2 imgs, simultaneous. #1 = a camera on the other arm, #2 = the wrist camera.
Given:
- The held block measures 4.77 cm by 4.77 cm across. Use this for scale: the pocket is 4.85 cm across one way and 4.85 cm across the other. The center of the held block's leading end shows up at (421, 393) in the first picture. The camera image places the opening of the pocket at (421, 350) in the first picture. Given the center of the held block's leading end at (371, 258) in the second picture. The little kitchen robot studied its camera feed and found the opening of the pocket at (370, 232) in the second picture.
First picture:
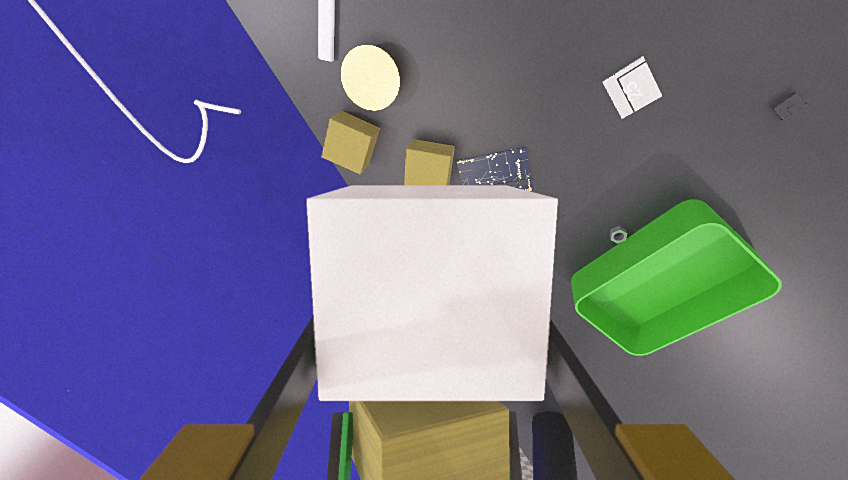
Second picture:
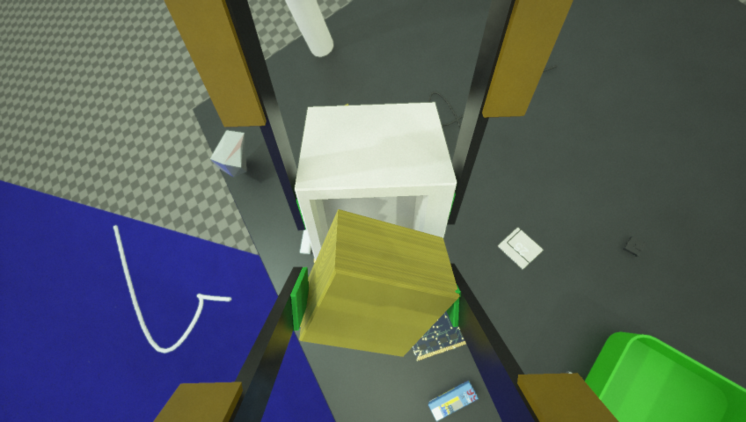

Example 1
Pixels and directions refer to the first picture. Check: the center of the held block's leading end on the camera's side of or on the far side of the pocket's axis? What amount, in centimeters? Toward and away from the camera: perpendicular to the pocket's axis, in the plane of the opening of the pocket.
0.3 cm to the camera's side

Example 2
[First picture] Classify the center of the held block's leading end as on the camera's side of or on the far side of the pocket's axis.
Camera's side

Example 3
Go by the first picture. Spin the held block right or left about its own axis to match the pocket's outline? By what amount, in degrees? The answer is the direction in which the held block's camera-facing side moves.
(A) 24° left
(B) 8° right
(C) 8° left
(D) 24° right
A

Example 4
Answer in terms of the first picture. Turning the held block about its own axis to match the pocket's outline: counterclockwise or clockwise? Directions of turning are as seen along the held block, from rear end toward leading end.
Counterclockwise

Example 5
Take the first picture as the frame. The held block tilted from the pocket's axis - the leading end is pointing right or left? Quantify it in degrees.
1° left

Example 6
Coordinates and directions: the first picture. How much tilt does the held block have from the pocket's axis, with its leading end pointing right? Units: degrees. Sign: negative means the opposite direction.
-1

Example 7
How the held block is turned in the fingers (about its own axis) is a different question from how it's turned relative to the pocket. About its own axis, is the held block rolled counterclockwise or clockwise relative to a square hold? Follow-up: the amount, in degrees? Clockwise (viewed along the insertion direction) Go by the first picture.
22° clockwise

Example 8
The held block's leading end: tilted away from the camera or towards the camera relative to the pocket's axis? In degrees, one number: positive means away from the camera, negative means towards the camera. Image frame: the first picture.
9
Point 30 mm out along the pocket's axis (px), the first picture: (421, 418)
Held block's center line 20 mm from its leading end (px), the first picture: (422, 442)
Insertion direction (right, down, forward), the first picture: [0.00, -0.98, -0.20]
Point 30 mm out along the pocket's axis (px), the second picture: (372, 287)
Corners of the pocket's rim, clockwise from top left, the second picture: (314, 202), (423, 198), (415, 257), (327, 260)
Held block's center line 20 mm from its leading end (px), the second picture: (373, 295)
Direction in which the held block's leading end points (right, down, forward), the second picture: [-0.04, -0.65, 0.76]
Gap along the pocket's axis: 1.7 cm
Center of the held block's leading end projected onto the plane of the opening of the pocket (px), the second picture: (370, 229)
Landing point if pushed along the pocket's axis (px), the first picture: (421, 354)

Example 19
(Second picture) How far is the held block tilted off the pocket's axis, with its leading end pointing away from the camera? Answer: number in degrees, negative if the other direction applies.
9

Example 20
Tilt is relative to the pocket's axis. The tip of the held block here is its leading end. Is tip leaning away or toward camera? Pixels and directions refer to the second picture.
away

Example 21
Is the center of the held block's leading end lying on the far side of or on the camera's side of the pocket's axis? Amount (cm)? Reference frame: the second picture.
0.3 cm to the camera's side
